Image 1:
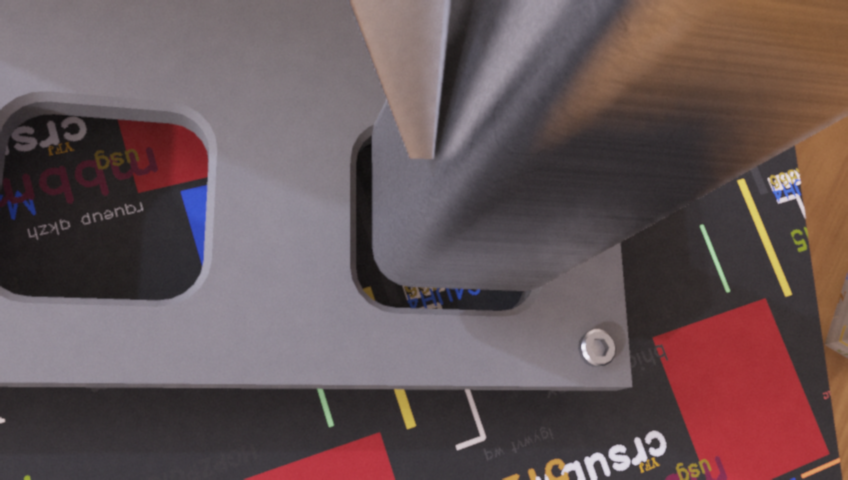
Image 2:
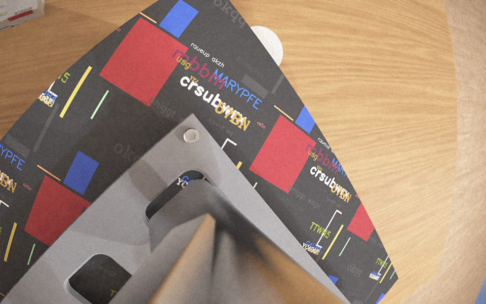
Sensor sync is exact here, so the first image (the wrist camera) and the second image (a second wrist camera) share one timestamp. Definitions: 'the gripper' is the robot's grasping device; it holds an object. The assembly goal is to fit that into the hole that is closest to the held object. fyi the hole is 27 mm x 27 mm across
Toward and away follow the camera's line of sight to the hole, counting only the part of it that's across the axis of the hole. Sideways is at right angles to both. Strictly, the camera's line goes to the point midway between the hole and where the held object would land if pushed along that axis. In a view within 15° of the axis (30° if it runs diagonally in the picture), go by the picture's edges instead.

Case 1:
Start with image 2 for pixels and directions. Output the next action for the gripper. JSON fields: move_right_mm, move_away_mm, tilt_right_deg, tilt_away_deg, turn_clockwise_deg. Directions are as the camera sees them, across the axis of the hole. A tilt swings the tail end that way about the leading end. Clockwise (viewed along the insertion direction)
{"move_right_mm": -0.1, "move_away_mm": -0.4, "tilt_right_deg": 0, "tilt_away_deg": 0, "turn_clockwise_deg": 0}
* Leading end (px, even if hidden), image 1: (464, 197)
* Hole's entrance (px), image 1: (448, 217)
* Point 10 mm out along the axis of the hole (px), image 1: (468, 196)
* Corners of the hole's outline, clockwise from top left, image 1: (357, 124), (529, 138), (539, 310), (356, 305)
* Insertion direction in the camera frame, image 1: [-0.25, 0.26, 0.93]
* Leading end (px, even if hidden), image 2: (196, 225)
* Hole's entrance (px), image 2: (191, 215)
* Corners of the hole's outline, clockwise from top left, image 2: (138, 214), (194, 164), (239, 215), (188, 260)
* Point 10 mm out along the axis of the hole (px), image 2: (196, 225)
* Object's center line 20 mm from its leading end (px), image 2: (211, 253)
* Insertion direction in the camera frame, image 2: [-0.34, -0.11, 0.93]
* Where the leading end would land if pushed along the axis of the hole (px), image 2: (191, 216)
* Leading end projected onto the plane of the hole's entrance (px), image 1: (445, 217)

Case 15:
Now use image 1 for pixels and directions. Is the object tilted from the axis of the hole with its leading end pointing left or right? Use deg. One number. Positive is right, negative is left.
0
